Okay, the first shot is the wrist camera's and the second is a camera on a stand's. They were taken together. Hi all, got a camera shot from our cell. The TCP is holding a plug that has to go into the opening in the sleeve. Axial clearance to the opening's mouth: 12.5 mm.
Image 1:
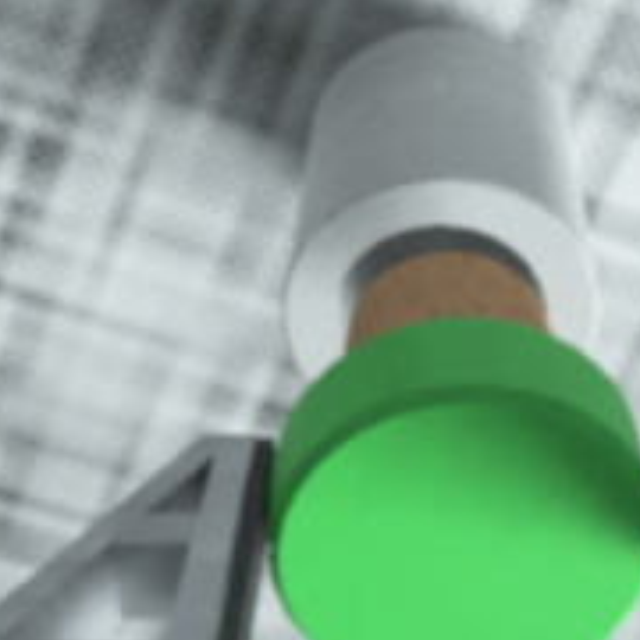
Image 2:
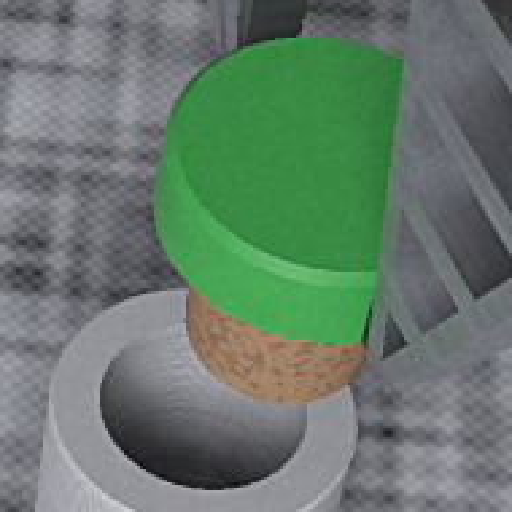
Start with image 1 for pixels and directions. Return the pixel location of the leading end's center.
(447, 338)

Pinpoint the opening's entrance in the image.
(440, 316)

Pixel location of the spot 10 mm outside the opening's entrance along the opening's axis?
(440, 376)

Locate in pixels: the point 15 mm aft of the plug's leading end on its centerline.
(456, 442)

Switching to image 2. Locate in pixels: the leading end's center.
(277, 326)

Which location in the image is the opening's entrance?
(203, 404)

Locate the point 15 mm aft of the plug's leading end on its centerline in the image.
(304, 237)

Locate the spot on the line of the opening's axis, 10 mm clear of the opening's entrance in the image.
(215, 348)

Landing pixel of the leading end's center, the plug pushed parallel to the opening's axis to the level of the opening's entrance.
(260, 398)

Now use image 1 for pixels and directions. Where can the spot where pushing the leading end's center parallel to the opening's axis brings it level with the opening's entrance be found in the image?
(447, 265)

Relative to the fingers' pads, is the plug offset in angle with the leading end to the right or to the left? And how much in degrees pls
Left, 3.5°

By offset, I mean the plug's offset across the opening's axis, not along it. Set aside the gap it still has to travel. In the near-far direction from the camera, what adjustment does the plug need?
Move it farther from the camera.

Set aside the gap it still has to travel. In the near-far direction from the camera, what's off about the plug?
It's too near the camera.

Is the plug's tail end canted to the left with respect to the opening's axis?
No

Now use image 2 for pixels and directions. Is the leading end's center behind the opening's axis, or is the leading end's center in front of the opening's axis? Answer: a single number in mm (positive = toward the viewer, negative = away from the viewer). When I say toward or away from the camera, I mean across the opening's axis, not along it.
-3

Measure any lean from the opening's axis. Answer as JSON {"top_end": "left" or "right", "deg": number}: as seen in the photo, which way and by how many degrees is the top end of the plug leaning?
{"top_end": "right", "deg": 1.8}

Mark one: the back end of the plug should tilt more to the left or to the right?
left
